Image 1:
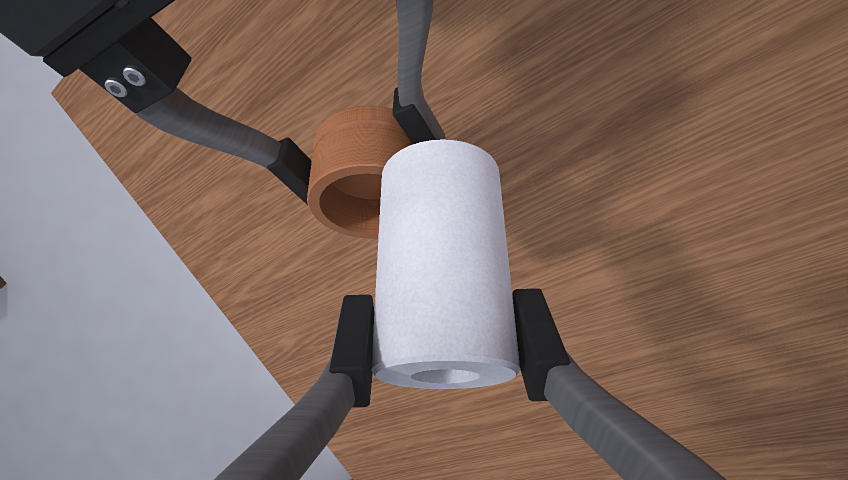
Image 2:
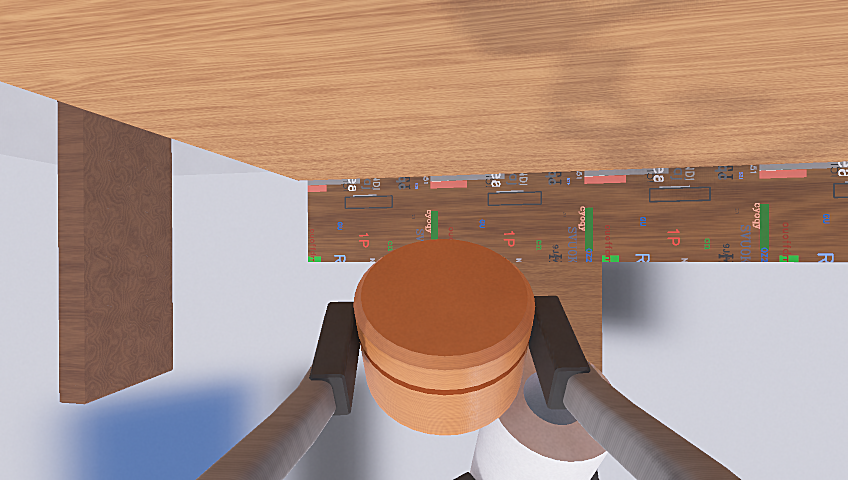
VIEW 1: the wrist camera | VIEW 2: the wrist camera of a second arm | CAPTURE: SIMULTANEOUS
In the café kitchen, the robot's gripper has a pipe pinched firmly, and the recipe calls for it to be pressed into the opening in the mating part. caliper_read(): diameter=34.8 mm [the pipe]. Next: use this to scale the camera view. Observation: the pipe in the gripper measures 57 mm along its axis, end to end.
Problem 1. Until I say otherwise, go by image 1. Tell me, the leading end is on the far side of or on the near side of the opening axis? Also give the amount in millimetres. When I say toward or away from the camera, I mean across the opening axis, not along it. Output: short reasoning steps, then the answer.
Image 1: leading end at (440, 179), opening at (370, 206)
Image 2: leading end at (554, 396), opening at (442, 361)
Let g be the gap along the axis, d the offset away from image 1's camera, and s the offset to the right in image 1
s ≈ 22.3 mm
In image 1 it looks -8.9 mm out along the axis: 0.81 g + 0.58 d - 0.05 s = -8.9
In image 2 it looks 8.3 mm out along the axis: 0.6 g - 0.68 d - 0.43 s = 8.3
Solving: g = 5.7 mm, d = -21.3 mm
Answer: near side, 21.3 mm

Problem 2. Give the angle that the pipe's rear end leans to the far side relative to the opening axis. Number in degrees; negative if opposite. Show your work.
If it were straight, the pipe would be seen about 51° from end-on
It's seen about 53° from end-on
Its rear end leans 53 - 51 = 2° to the far side, so its leading end points to the near side
Answer: 2

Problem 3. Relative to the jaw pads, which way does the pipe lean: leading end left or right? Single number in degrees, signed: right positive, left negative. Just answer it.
2

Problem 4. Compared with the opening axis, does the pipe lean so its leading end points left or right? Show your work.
Leading end at (440, 179)
50 mm back along its center line: (444, 346)
If it were straight, that would be at (451, 343)
The difference has a component of 6.7 px left
At about 4.15 px/mm, that's 6.7 / 4.15 = 1.6 mm
Its rear end leans asin(1.6 / 50) = 2° that way, so its leading end points right
Answer: right
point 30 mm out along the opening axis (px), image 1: (368, 285)
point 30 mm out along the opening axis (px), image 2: (442, 419)
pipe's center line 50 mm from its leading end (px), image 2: (521, 475)
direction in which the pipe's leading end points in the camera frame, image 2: [0.02, -0.77, -0.64]
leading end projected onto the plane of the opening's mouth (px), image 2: (557, 383)
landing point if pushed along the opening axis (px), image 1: (439, 164)

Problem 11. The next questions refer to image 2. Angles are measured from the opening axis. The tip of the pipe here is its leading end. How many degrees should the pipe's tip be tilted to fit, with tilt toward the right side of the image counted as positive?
-3°

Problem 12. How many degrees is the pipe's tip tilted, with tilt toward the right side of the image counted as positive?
3°
